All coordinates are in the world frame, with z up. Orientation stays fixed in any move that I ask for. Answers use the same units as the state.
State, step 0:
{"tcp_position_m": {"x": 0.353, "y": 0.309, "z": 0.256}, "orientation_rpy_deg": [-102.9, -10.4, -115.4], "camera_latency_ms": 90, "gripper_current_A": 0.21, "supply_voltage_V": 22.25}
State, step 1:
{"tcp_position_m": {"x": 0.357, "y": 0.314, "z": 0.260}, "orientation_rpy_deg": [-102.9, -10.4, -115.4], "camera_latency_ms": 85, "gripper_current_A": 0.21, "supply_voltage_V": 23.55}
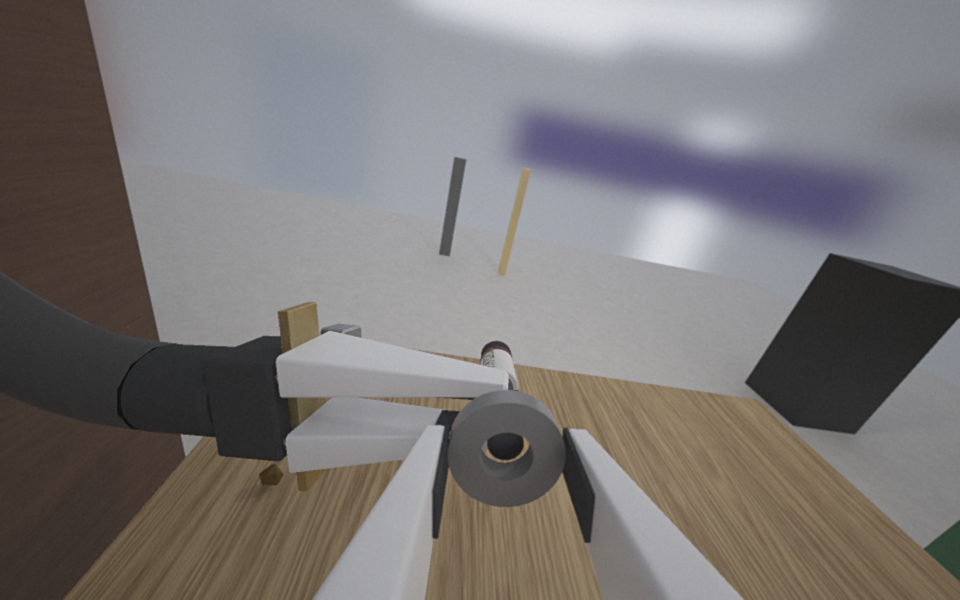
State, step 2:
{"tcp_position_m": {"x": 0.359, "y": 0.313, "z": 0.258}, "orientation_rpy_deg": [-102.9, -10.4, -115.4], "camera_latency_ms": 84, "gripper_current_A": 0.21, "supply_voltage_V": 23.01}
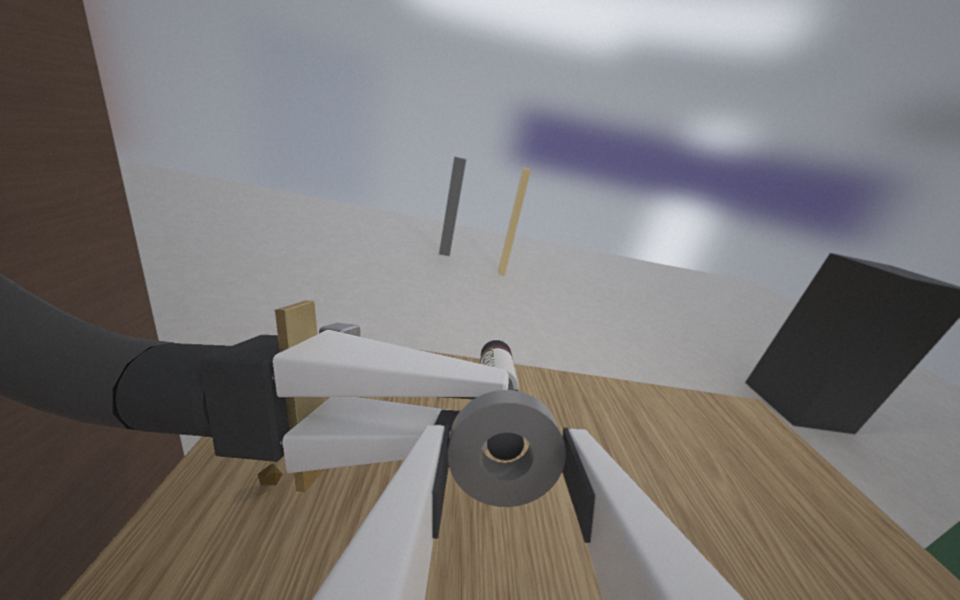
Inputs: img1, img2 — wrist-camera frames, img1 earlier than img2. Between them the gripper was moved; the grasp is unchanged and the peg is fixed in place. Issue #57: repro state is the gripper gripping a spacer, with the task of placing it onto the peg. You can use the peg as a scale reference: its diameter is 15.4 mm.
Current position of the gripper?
{"x": 0.359, "y": 0.313, "z": 0.258}
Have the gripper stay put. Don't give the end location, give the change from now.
{"x": 0.000, "y": 0.000, "z": 0.000}
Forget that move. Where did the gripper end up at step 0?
{"x": 0.353, "y": 0.309, "z": 0.256}
